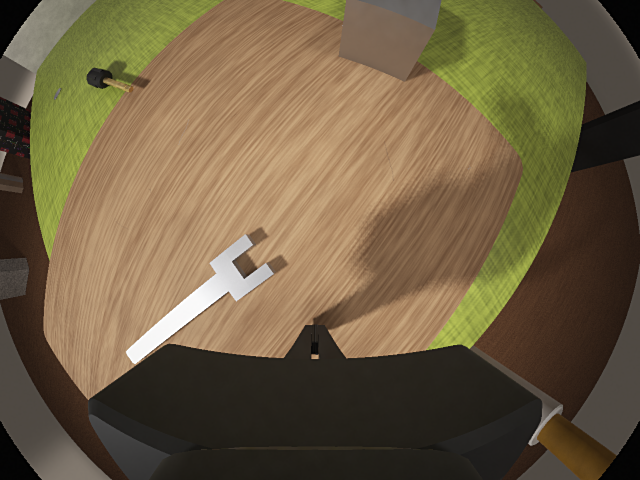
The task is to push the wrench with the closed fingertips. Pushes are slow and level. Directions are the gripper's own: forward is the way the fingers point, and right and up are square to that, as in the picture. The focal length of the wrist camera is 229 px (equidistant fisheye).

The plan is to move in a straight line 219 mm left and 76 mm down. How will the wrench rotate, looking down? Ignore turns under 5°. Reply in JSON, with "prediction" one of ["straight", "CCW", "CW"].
{"prediction": "straight"}

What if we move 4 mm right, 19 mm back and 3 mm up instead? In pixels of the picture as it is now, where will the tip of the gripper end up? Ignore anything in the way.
(321, 336)
